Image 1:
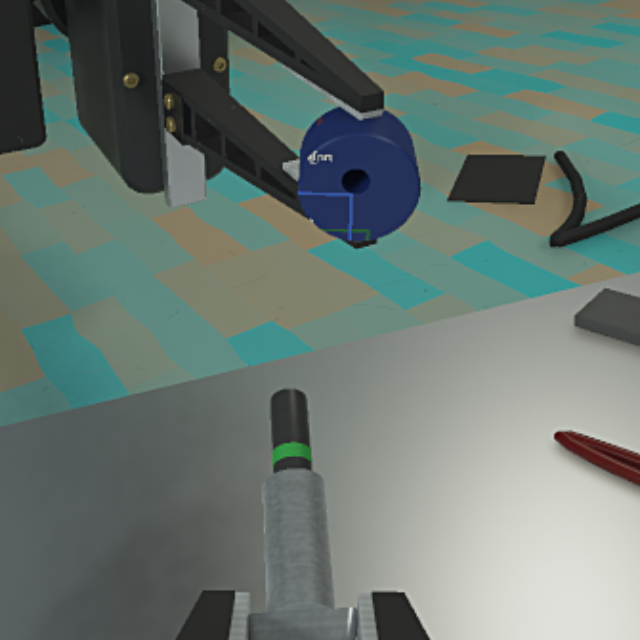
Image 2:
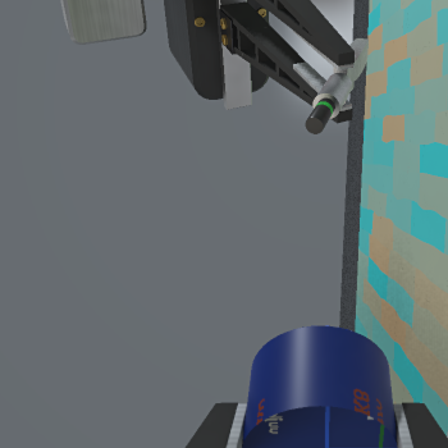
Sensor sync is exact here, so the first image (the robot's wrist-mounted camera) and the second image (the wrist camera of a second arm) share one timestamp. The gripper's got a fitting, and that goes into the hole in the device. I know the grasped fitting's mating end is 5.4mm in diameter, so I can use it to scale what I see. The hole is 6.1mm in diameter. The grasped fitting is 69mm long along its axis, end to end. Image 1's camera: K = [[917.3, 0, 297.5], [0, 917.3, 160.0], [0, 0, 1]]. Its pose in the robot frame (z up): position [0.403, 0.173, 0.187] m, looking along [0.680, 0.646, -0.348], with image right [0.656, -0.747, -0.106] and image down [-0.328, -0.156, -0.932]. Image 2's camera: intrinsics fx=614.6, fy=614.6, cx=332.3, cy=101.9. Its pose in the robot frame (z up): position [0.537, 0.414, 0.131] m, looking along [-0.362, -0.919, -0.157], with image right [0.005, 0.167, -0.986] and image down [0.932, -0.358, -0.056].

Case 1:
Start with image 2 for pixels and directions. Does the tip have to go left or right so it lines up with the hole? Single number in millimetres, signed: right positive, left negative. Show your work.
Tip at (314, 125), hole at (310, 368)
Gap along the axis ≈ 68.7 mm
Pushed straight in, it lands at (308, 326)
Its miss has a component of 3.1 px left
Scale that way ≈ 5.42 px/mm
Offset = 3.1 / 5.42 = 0.6 mm
=> 0.6
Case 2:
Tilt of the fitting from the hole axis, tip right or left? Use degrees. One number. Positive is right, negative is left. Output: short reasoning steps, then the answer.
Tip at (314, 125)
50 mm back along its center line: (352, 64)
If it were straight, that would be at (316, 50)
The difference has a component of 36.1 px right
At about 2.87 px/mm, that's 36.1 / 2.87 = 12.6 mm
Its back end leans asin(12.6 / 50) = 15° that way, so its tip points left
=> -15
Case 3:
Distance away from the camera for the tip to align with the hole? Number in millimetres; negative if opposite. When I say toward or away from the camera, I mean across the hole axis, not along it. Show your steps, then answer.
Image 2: tip at (314, 125), hole at (310, 368)
Image 1: tip at (288, 398), hole at (355, 181)
Let g be the gap along the axis, d the offset away from image 2's camera, and s the offset to the right in image 2
s ≈ -0.6 mm
In image 2 it looks 61.8 mm out along the axis: 0.8 g - 0.6 d = 61.8
In image 1 it looks -11.5 mm across the axis (right is positive): 1.0 d - 0.06 s = -11.5
Solving: g = 68.6 mm, d = -11.5 mm
=> 11.5
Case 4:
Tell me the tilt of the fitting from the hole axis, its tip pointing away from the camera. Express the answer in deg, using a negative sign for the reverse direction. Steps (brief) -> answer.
Tip at (314, 125)
50 mm back along its center line: (352, 64)
If it were straight, that would be at (316, 50)
The difference has a component of 10.8 px farther from the camera
At about 2.6 px/mm, that's 10.8 / 2.6 = 4.2 mm
Its back end leans asin(4.2 / 50) = 5° that way, so its tip points closer to the camera
=> -5
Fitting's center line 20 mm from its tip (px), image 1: (296, 531)
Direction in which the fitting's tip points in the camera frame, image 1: [-0.06, -0.65, 0.75]
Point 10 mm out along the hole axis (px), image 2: (311, 326)
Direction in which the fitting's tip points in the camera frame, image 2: [-0.24, 0.40, -0.89]
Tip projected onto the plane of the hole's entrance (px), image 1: (301, 179)
